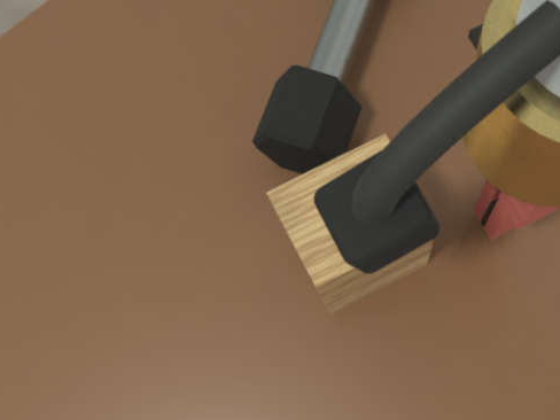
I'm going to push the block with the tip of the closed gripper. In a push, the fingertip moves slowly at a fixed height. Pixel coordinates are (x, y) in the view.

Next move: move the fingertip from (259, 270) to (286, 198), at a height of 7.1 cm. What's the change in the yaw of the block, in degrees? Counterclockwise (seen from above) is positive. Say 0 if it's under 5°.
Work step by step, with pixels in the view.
In the view, it goes mostly up.
The center of mass is at (355, 232). Projected to the push's height, it's at (352, 212).
The push's line passes left of the center of mass.
Pushing up, left of the center of mass, turns it clockwise.
Answer: -22
